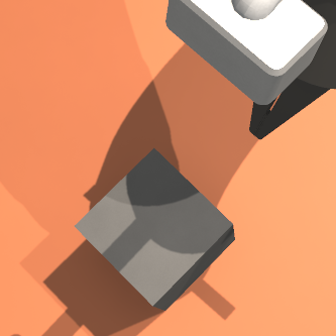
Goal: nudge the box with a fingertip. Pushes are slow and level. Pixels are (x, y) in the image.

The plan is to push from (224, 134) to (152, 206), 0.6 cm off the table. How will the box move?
It slides, and turns counterclockwise by about 20° (seen from above).
